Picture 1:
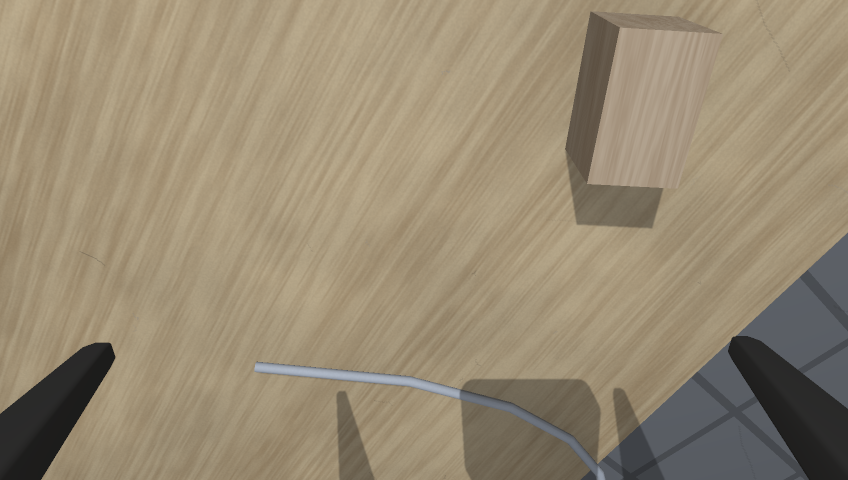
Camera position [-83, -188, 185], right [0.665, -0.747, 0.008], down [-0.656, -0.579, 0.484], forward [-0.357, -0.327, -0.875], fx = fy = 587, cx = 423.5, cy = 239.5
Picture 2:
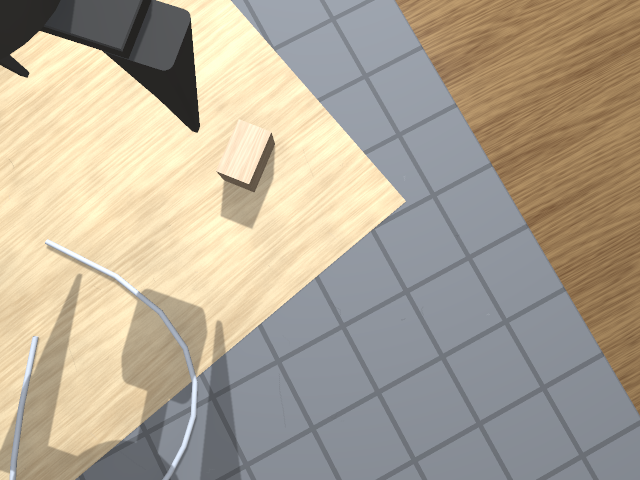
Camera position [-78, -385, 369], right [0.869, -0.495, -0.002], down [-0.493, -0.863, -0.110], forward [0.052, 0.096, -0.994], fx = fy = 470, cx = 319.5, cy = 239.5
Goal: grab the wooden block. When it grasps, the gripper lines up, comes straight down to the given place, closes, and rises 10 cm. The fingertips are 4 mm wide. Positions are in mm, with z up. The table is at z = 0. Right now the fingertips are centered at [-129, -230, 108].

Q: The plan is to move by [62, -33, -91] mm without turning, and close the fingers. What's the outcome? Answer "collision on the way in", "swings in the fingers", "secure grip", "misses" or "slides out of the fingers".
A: secure grip

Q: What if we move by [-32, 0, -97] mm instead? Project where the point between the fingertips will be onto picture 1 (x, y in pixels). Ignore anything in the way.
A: [356, 215]

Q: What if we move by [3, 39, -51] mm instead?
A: [294, 95]
